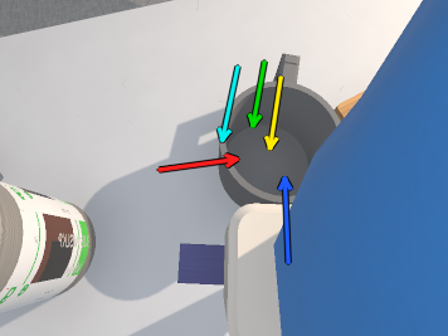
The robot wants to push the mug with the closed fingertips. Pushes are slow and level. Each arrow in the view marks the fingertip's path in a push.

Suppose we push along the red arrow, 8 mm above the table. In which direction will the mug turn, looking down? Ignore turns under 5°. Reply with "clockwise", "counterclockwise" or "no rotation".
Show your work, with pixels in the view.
The push goes from [159, 169] to [236, 159].
In the view, it goes mostly right.
The center of mass is at [272, 147]. Projected to the push's height, it's at [267, 156].
The push's line passes through the center of mass.
Pushing right, through the center of mass, slides it with almost no turn.
Answer: no rotation
